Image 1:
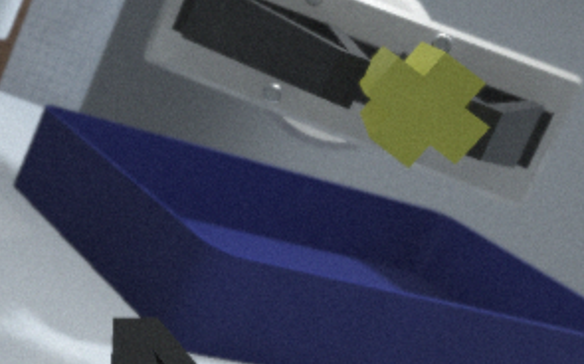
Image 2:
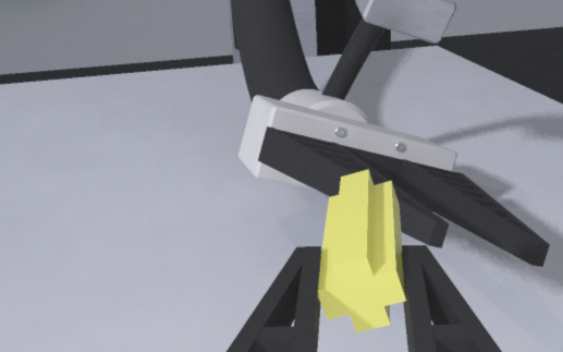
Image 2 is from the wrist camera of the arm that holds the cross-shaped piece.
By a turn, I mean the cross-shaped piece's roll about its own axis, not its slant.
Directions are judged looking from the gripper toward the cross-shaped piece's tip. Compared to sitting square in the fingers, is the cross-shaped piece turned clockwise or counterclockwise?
counterclockwise
